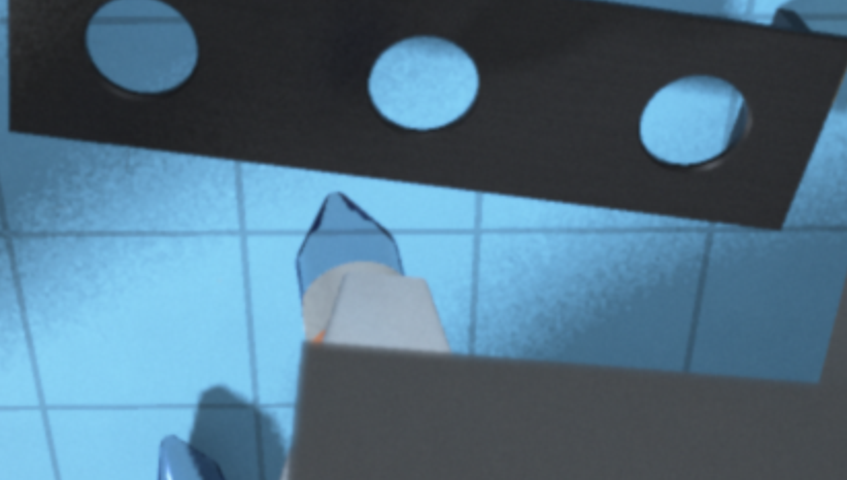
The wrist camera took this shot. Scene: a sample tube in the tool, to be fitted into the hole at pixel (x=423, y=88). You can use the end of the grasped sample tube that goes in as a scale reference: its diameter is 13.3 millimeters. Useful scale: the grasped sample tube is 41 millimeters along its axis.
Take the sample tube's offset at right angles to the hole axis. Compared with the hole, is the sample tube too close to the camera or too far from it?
Too far

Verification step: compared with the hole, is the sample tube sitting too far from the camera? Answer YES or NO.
YES

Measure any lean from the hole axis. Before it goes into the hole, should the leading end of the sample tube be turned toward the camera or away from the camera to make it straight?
away

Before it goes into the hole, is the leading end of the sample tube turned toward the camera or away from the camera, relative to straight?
toward

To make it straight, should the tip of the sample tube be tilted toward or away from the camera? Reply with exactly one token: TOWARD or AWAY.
AWAY

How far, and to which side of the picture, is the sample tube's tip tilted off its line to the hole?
8.8° to the left

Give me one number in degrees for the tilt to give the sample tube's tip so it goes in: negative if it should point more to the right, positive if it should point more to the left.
-8.8°

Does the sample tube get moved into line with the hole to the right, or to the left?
right
